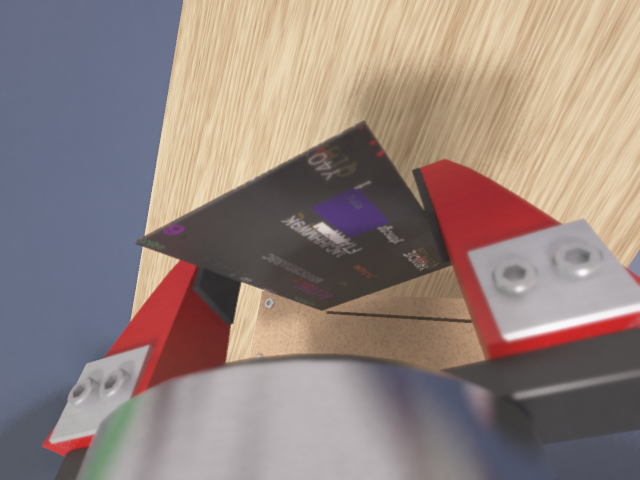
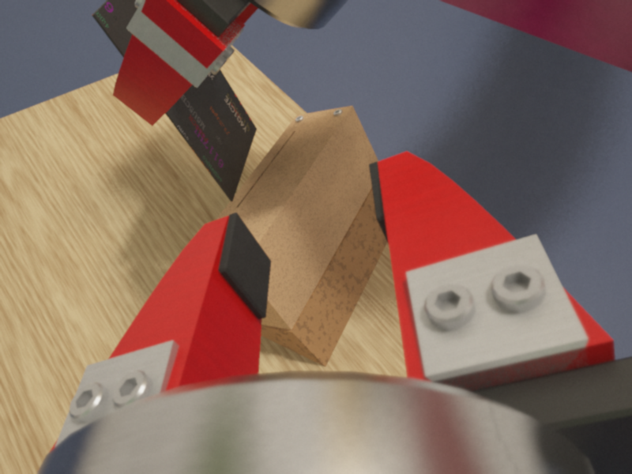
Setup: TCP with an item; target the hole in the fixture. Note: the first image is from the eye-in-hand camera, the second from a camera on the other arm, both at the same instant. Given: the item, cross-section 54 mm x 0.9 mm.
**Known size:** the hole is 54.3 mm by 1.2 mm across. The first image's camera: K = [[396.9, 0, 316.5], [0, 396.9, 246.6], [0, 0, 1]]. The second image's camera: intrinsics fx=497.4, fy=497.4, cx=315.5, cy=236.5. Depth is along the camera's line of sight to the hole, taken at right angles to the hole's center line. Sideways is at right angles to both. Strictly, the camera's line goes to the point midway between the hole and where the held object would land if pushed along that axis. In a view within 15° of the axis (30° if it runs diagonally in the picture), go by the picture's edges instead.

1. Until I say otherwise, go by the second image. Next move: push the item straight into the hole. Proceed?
Not yet. Tilt the item's rear end 4 degrees farther from the camera, pivoting on its tip. Roll it 20 degrees clockwise, as seen from its rear end. Shift the item 7.7 mm right and 5.9 mm closer to the camera. Then guide it straight in.
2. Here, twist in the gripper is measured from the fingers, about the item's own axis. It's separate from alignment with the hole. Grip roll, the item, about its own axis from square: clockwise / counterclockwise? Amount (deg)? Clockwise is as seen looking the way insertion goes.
counterclockwise, 1 degree
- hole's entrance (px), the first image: (393,316)
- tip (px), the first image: (385,287)
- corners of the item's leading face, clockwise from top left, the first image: (324,307), (453,262), (454,264), (325,310)
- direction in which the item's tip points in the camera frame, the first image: [0.47, 0.30, 0.83]
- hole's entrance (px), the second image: (267,166)
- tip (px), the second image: (245,162)
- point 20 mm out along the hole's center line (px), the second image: (245,131)
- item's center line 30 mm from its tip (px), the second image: (209,110)
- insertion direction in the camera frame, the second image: [0.44, 0.69, 0.58]
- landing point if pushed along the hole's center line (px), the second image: (250,171)
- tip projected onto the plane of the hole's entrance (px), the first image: (389,291)
